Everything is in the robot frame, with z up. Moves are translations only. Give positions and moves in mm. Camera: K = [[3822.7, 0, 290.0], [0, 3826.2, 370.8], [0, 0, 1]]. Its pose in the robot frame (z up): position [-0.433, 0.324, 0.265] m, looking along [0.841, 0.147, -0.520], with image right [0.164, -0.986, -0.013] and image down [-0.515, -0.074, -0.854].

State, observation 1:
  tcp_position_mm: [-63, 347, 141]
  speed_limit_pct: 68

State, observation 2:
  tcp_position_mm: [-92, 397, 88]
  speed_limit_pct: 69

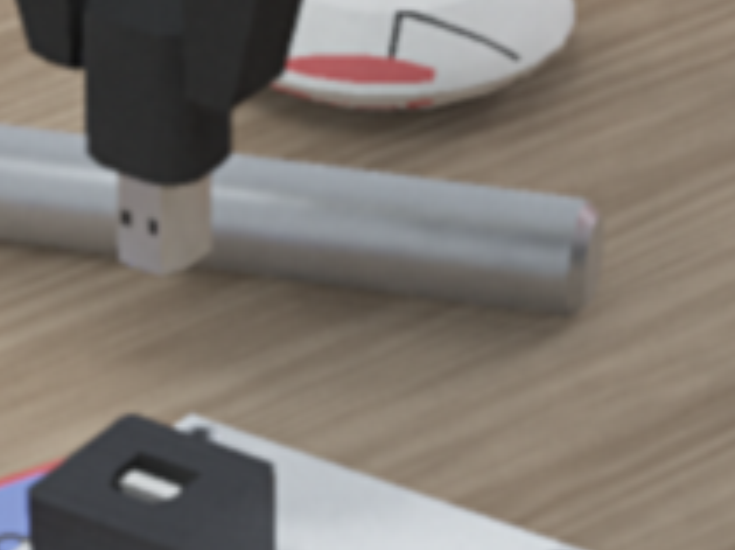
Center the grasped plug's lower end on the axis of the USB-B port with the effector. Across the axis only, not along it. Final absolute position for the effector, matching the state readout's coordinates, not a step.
[-95, 398, 88]
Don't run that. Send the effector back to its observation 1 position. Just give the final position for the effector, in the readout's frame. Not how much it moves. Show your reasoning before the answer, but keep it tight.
Now at [-92, 397, 88]
Move by [29, -50, 53]
x: -92 + 29 = -63
y: 397 - 50 = 347
z: 88 + 53 = 141
So: [-63, 347, 141]
